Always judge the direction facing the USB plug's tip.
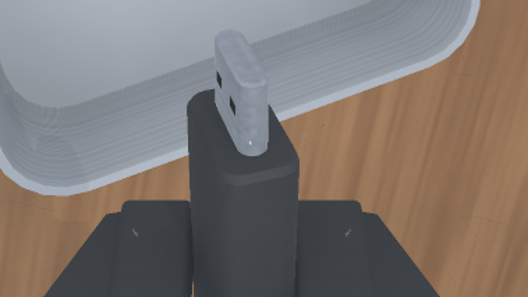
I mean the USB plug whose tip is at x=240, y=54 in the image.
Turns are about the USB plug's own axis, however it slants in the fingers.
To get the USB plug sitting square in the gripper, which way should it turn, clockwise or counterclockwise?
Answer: clockwise
